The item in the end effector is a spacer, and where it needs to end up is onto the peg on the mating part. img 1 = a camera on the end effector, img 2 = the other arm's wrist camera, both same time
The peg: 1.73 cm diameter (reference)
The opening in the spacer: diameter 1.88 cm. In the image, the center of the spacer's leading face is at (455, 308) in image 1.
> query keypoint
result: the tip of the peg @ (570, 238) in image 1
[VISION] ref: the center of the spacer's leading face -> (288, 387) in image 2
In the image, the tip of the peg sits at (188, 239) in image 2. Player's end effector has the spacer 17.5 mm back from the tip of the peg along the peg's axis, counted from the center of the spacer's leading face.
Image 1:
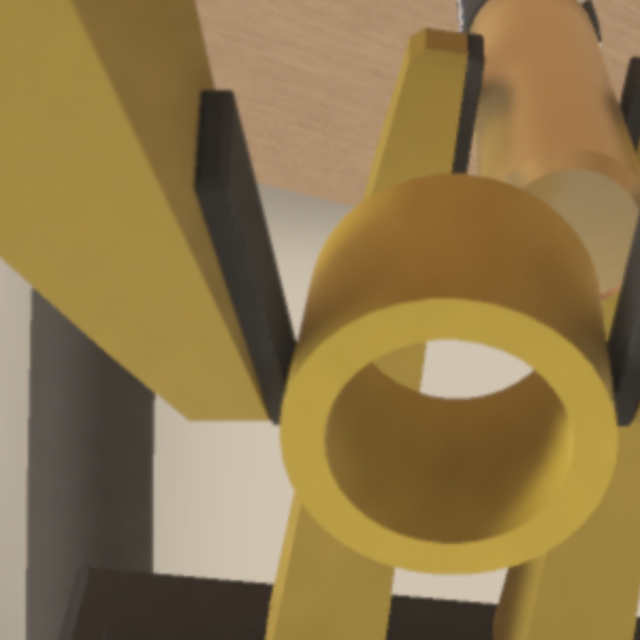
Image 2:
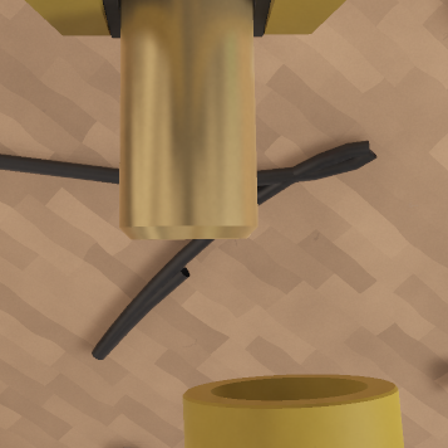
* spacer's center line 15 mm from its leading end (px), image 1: (451, 403)
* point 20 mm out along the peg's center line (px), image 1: (590, 336)
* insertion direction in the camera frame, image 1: [-0.04, -0.59, 0.81]
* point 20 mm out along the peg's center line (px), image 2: (189, 410)
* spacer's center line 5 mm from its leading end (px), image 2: (291, 432)
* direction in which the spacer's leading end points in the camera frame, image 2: [-0.05, -0.97, 0.23]
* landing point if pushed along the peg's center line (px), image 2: (284, 238)
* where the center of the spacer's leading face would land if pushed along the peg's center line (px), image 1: (451, 224)
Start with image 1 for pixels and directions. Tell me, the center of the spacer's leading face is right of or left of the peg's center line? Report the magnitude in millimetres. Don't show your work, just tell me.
left, 11.4 mm
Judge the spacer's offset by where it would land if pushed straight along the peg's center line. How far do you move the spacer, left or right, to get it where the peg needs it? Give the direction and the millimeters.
11.4 mm right
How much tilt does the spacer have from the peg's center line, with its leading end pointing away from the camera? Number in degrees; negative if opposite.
-1.5
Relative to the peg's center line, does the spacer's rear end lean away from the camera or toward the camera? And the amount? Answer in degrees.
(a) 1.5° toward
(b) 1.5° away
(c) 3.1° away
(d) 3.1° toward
b
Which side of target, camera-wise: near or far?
Near.
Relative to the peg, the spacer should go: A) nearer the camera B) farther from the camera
B
